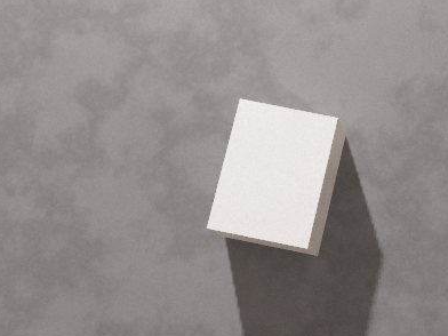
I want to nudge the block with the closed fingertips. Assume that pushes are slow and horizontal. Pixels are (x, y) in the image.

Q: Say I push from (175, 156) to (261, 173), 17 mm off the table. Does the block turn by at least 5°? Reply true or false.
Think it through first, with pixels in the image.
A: In the image, it goes mostly right.
The center of mass is at (279, 179).
The push's line passes through the center of mass.
Pushing right, through the center of mass, slides it with almost no turn.
Answer: false
